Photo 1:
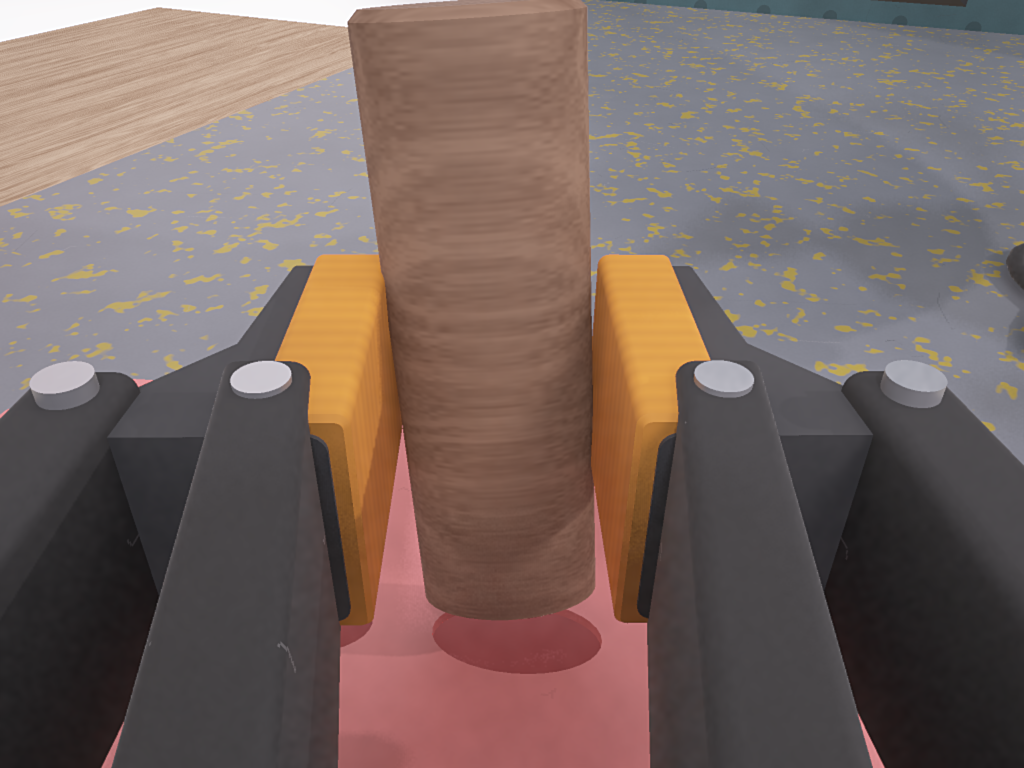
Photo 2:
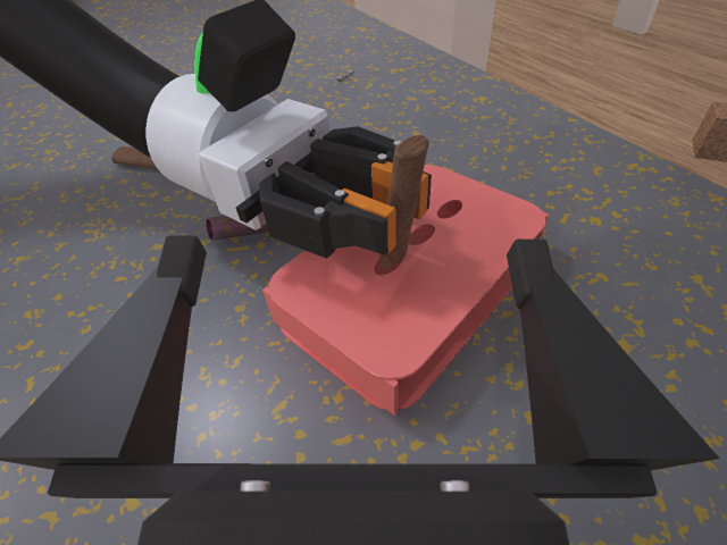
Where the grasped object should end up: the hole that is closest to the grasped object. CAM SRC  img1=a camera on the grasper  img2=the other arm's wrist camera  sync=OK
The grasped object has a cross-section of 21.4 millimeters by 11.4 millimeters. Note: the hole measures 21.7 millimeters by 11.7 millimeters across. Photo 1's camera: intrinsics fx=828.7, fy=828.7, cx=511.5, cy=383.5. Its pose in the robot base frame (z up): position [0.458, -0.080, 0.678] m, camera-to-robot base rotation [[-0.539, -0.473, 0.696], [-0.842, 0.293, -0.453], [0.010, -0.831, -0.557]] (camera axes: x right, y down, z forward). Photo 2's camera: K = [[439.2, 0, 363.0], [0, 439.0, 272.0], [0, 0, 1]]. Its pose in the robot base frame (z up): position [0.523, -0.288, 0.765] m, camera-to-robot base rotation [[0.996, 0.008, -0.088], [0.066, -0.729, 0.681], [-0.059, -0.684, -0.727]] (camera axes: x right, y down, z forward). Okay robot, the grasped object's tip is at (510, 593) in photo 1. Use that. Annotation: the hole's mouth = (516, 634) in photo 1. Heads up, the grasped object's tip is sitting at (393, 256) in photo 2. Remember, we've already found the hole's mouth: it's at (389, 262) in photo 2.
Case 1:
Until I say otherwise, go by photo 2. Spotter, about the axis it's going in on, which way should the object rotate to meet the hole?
Clockwise
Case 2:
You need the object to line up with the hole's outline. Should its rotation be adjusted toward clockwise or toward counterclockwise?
It should be adjusted toward clockwise.
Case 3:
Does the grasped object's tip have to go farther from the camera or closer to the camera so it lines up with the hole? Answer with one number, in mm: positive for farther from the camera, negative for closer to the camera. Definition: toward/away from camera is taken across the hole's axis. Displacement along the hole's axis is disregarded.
0.6
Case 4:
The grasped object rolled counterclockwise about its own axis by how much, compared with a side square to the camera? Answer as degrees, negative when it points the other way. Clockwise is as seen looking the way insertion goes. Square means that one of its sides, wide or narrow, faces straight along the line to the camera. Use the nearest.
-26
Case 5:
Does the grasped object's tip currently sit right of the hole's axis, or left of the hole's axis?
Right
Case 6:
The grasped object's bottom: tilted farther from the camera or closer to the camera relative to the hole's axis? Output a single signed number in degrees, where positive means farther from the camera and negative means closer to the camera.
0
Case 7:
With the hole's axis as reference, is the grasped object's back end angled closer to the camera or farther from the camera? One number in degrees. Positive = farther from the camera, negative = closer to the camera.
0
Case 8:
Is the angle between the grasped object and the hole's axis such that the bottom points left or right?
Left
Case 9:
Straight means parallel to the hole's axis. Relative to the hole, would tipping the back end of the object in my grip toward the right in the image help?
No
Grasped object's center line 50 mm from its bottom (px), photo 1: (481, 201)
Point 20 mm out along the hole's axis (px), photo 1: (518, 518)
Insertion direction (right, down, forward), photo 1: [-0.01, 0.83, 0.56]
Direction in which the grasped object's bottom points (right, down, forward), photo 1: [0.06, 0.89, 0.46]
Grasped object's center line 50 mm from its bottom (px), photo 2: (406, 179)
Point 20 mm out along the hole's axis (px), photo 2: (388, 235)
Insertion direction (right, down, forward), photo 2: [0.06, 0.68, 0.73]
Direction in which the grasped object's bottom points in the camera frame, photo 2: [-0.07, 0.68, 0.73]
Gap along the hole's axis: 5.3 mm
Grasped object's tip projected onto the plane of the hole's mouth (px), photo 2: (393, 263)
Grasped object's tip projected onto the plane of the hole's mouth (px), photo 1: (510, 621)
